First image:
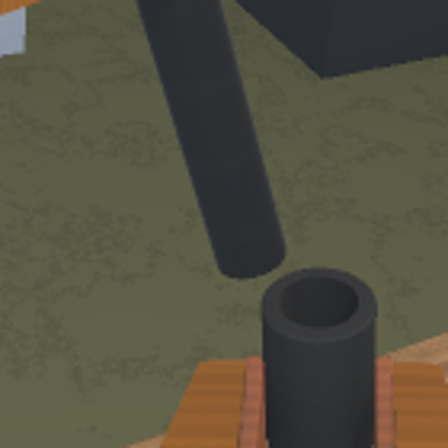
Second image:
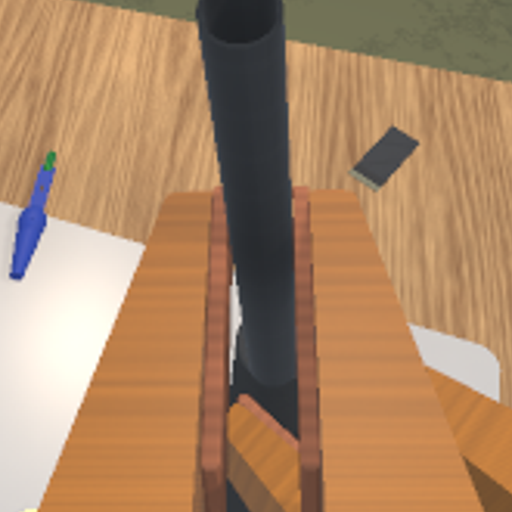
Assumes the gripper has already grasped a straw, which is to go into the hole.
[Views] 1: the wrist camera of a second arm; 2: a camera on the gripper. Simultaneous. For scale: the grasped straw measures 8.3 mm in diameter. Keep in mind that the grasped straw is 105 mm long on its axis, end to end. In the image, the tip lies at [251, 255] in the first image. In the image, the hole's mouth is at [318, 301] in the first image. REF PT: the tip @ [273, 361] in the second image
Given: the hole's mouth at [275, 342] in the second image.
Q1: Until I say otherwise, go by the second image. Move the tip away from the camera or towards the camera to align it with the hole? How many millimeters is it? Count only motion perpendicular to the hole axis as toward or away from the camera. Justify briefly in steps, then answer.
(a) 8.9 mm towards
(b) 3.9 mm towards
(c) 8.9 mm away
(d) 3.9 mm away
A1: The second image: tip at [273, 361], hole at [275, 342]
The first image: tip at [251, 255], hole at [318, 301]
Let g be the gap along the axis, d the offset away from the second image's camera, and s the offset to the right in the second image
s ≈ 0.1 mm
In the second image it looks -3.1 mm out along the axis: 0.46 g + 0.89 d = -3.1
In the first image it looks 5.3 mm out along the axis: 0.77 g + 0.31 d - 0.56 s = 5.3
Solving: g = 10.6 mm, d = -8.9 mm
Answer: c
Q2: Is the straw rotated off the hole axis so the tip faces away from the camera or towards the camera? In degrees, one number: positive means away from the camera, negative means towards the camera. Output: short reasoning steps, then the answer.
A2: If it were straight, the straw would be seen about 26° from end-on
It's seen about 17° from end-on
Its tail end leans 26 - 17 = 9° towards the camera, so its tip points away from the camera
Answer: 9
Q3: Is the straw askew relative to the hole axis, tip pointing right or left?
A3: Right
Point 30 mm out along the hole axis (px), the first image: [317, 90]
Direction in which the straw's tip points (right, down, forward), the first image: [0.19, 0.83, 0.52]
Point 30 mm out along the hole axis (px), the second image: [291, 253]
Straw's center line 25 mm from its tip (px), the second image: [268, 308]
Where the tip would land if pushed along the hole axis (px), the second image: [268, 389]
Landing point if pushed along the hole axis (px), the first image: [254, 325]
